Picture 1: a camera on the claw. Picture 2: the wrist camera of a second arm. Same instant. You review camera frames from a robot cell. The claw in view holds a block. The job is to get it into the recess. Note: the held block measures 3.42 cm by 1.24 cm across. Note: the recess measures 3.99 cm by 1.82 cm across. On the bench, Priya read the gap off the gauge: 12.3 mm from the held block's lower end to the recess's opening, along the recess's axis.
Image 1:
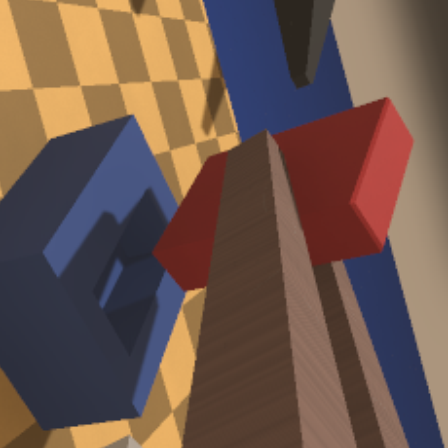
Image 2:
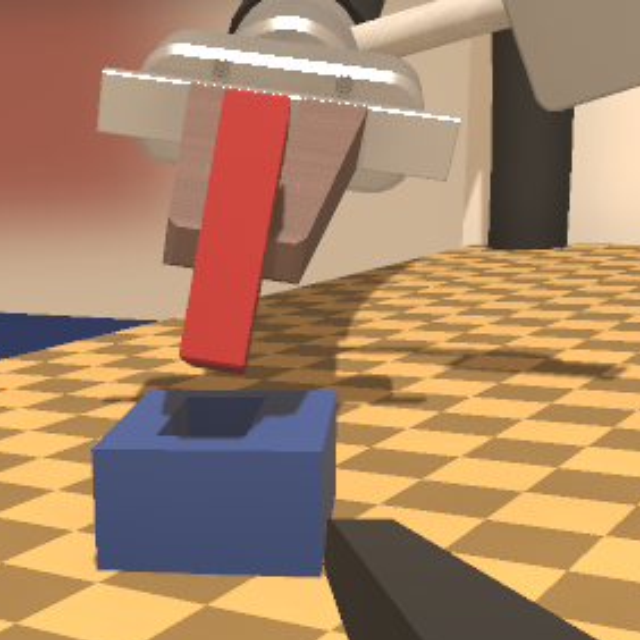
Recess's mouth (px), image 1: (138, 266)
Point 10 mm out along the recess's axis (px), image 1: (177, 258)
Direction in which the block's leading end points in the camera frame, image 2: [-0.16, 0.98, 0.11]
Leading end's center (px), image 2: (213, 367)
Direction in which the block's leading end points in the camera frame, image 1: [-0.76, 0.24, 0.60]
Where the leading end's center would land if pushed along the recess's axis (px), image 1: (149, 231)
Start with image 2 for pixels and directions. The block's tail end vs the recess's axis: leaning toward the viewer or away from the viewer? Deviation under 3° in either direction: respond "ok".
Away
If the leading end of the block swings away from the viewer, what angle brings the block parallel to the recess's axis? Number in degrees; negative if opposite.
12
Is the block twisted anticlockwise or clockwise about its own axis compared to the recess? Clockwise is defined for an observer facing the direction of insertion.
Anticlockwise
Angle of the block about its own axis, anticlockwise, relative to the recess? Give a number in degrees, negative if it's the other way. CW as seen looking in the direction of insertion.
5
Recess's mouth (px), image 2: (214, 415)
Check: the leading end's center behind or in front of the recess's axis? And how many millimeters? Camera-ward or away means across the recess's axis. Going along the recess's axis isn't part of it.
In front, 12 mm
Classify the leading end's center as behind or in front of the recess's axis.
In front
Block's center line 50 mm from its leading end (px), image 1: (384, 169)
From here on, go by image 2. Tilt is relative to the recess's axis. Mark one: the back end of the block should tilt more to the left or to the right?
left
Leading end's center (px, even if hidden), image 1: (194, 221)
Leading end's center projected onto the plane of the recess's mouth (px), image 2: (214, 427)
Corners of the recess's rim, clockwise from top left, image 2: (187, 396), (266, 396), (245, 436), (155, 436)
